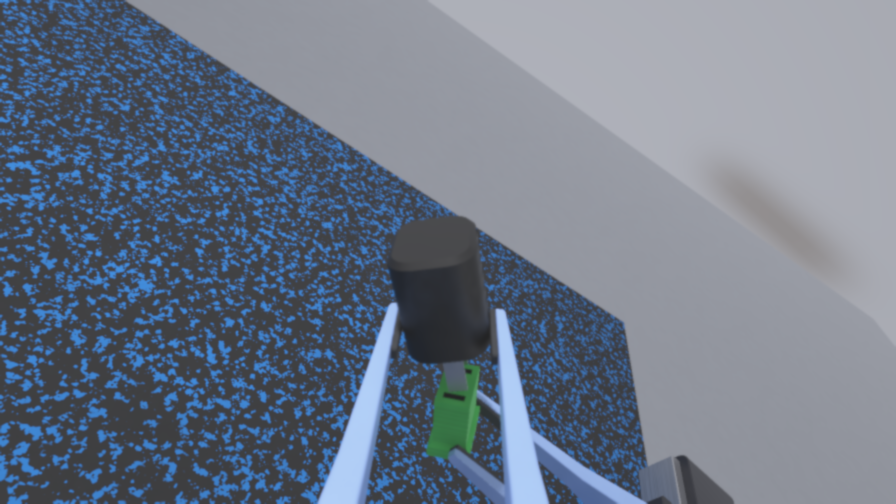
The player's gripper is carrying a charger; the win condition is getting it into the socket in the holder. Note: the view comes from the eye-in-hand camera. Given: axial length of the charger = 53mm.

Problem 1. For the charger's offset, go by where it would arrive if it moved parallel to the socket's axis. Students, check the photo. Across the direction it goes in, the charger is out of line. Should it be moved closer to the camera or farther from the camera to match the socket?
Closer
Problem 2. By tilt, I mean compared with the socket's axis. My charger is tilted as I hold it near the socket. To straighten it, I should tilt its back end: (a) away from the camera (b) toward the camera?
b
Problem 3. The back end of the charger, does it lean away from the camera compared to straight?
Yes
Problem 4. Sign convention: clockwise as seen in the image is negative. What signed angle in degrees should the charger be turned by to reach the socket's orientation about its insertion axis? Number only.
-10
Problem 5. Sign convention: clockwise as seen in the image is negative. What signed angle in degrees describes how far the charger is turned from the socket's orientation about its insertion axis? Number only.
10
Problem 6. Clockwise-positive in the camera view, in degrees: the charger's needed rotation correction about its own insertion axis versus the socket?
10°
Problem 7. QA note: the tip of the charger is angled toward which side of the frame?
Right
